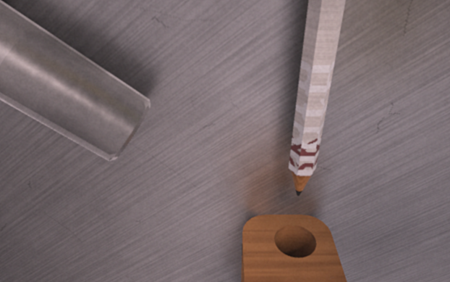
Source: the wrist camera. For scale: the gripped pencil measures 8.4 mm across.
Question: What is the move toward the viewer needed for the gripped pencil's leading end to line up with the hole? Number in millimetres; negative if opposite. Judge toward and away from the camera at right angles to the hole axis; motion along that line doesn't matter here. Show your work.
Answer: Leading end at (298, 195), hole at (295, 240)
Gap along the axis ≈ 20.7 mm
Pushed straight in, it lands at (291, 238)
Its miss has a component of 1.5 px away from the viewer
Scale that way ≈ 2.14 px/mm
Offset = 1.5 / 2.14 = 0.7 mm
Answer: 0.7
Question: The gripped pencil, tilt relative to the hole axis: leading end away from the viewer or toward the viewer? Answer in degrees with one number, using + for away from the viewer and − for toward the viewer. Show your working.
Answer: Leading end at (298, 195)
50 mm back along its center line: (321, 39)
If it were straight, that would be at (321, 39)
The difference has a component of 0.1 px away from the viewer
At about 1.17 px/mm, that's 0.1 / 1.17 = 0.1 mm
Its rear end leans asin(0.1 / 50) = 0° that way
Answer: 0
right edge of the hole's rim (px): (316, 245)
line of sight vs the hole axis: 42°
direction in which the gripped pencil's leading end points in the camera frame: [0.00, 0.83, 0.56]
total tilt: 0°
